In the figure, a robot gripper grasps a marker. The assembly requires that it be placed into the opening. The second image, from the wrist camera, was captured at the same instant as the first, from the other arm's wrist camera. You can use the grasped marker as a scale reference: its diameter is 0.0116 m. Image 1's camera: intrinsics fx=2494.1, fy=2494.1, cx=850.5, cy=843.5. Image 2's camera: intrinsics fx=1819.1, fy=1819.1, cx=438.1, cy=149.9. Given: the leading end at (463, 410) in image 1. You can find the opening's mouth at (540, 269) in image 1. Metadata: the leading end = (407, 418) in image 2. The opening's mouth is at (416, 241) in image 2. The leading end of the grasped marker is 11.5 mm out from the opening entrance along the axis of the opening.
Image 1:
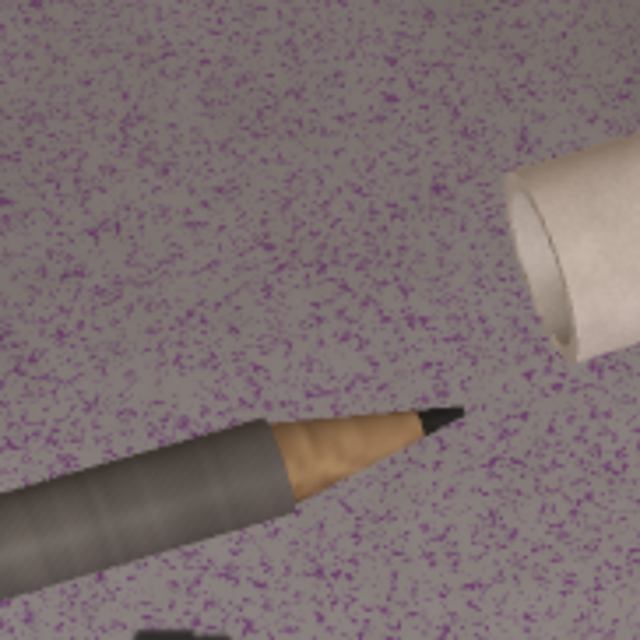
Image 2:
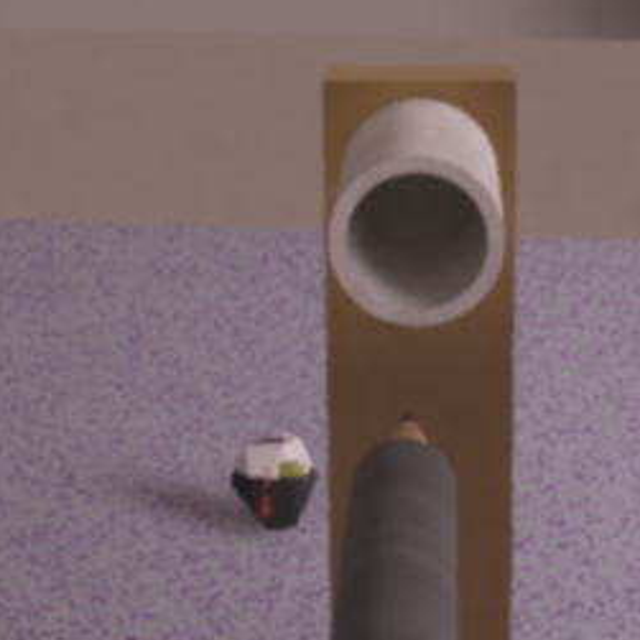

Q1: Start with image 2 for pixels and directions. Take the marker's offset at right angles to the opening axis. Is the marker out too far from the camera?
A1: Yes

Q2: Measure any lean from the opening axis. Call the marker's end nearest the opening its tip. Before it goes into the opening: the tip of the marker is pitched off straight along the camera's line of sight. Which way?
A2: Away from the lens
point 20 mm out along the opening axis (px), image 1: (374, 321)
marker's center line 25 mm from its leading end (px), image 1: (261, 470)
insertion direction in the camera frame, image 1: [0.91, -0.35, 0.24]
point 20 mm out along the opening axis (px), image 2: (414, 289)
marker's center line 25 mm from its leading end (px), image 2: (402, 495)
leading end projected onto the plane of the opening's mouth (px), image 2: (408, 385)
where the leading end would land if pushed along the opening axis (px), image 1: (553, 381)

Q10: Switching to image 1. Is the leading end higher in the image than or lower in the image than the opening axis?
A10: lower

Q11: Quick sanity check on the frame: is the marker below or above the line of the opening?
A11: Below

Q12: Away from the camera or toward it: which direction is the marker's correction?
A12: Toward the camera.
